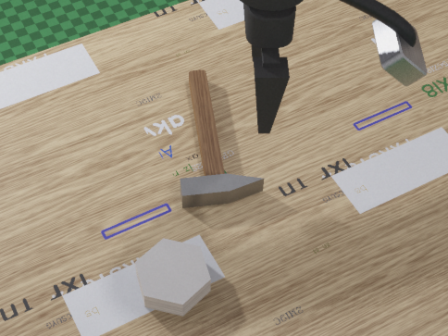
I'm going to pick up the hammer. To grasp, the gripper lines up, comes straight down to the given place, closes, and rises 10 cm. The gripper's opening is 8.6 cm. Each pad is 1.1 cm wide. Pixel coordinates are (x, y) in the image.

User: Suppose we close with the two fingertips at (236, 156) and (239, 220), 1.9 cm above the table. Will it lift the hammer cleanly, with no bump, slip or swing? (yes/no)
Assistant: yes
